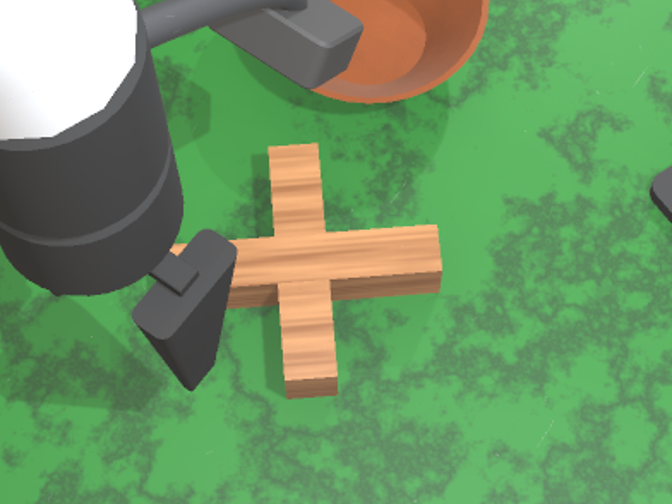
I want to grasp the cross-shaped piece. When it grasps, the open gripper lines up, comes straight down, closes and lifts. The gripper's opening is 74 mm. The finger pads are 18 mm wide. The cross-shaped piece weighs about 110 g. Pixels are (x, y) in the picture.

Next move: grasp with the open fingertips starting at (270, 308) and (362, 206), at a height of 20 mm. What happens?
A finger hits the cross-shaped piece on the way in.
